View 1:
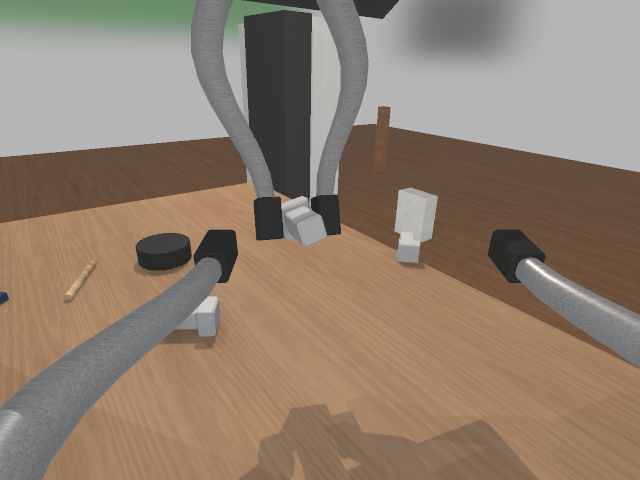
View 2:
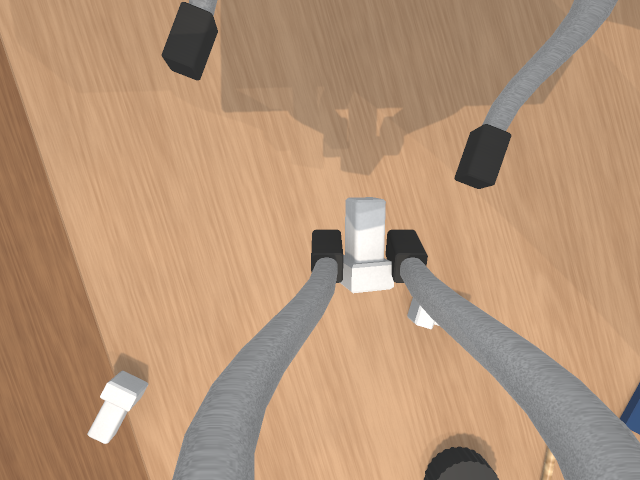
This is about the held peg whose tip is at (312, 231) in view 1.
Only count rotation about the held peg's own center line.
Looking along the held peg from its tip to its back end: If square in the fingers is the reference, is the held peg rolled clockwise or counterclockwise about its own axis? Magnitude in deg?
counterclockwise, 18°
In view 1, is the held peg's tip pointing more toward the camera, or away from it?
toward
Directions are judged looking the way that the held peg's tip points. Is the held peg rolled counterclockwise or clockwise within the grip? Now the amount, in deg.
clockwise, 18°
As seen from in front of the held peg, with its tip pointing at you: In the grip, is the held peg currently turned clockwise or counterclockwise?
counterclockwise
